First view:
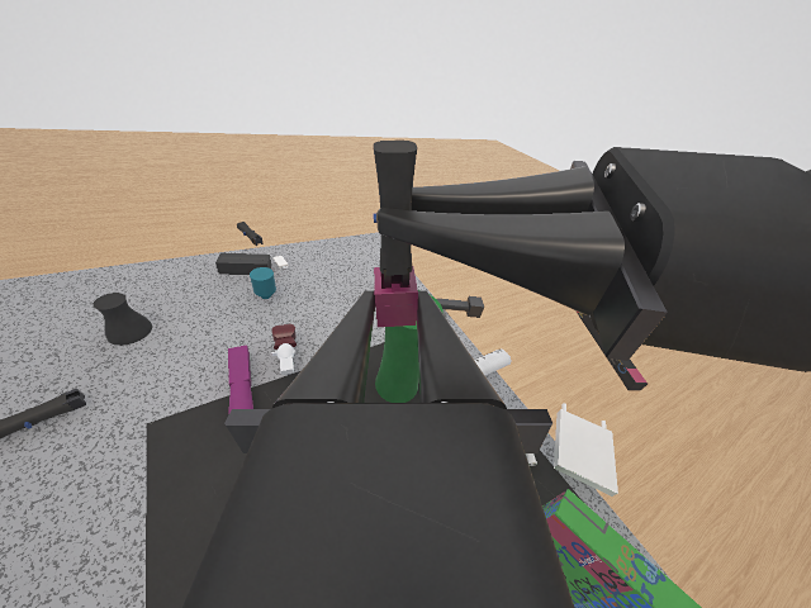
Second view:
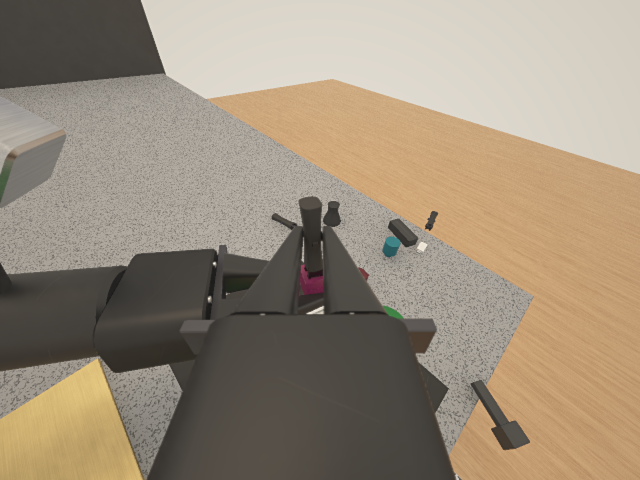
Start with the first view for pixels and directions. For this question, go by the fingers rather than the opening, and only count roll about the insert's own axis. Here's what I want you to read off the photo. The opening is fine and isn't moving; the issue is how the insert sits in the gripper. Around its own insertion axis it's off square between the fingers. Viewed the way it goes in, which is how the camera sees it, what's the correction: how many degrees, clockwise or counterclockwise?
19 degrees clockwise
